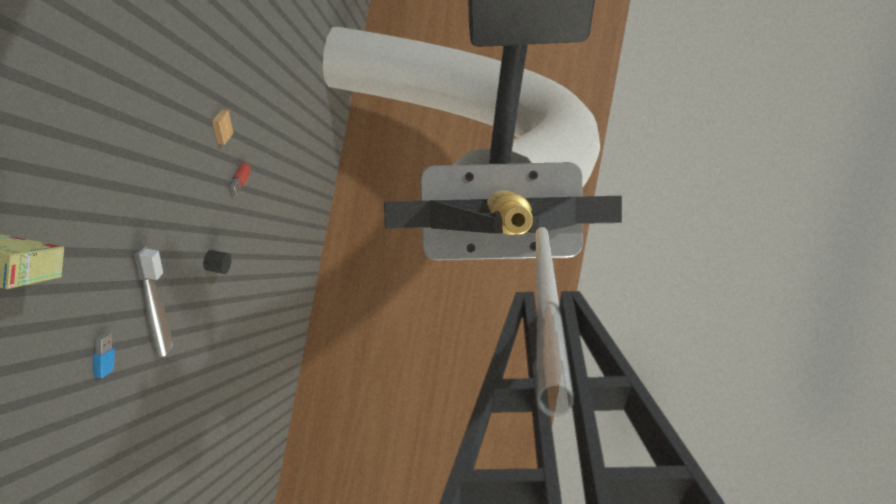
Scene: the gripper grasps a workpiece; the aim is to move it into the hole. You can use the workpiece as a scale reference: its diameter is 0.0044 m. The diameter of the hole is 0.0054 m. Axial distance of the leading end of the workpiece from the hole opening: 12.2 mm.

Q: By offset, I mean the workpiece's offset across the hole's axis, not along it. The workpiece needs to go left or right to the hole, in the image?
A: Left
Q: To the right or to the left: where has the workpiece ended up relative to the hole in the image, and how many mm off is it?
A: To the right, 7.4 mm
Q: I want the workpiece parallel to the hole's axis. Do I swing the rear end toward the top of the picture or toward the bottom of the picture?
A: Up
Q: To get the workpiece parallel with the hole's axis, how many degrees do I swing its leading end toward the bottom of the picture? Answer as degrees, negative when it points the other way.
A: 3
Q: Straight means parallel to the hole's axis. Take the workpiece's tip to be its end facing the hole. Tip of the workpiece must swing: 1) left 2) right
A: 1
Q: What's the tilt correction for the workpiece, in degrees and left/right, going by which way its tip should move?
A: 7° left
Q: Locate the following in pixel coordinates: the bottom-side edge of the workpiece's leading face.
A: (541,239)
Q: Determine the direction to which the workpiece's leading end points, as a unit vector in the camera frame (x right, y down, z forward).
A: [0.13, -0.16, 0.98]
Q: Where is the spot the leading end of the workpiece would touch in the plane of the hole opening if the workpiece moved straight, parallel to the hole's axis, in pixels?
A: (537,230)
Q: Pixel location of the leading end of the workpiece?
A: (541,233)
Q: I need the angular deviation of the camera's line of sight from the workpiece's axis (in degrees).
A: 8 degrees
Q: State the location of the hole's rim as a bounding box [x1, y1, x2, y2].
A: [511, 212, 525, 227]
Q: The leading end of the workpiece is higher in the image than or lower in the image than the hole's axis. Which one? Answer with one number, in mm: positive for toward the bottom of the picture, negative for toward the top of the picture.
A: 3.9
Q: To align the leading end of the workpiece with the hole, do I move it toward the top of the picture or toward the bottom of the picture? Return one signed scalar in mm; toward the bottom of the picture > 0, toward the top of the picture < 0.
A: -3.9
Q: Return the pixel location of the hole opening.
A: (518,220)
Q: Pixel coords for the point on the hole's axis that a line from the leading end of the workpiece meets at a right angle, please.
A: (521,222)
